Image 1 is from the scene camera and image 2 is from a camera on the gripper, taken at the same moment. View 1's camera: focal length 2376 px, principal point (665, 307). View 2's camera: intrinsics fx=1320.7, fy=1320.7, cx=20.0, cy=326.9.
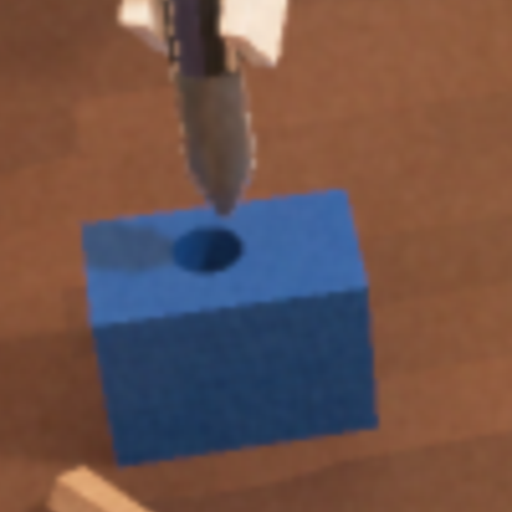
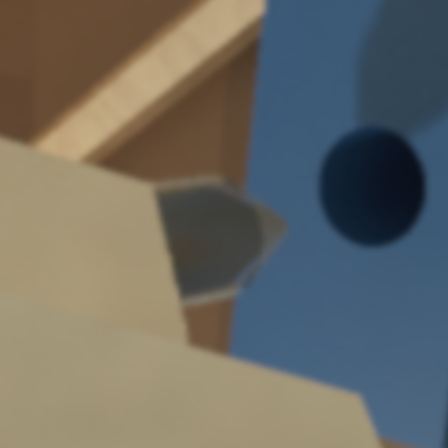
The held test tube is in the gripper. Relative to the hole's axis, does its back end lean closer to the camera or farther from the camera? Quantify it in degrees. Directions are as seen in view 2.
0°
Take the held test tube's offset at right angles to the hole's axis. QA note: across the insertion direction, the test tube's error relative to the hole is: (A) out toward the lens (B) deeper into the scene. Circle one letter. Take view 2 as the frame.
B
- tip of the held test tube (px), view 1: (226, 214)
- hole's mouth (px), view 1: (207, 250)
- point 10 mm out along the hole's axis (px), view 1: (201, 206)
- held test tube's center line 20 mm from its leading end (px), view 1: (214, 121)
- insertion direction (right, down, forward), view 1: [-0.03, 0.73, 0.68]
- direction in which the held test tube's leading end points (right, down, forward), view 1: [-0.03, 0.73, 0.68]
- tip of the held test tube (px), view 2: (275, 227)
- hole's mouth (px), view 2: (370, 187)
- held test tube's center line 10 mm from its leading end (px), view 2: (214, 237)
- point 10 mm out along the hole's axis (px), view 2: (317, 194)
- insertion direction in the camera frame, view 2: [0.70, -0.14, 0.70]
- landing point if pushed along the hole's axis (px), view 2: (333, 218)
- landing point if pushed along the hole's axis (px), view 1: (232, 261)
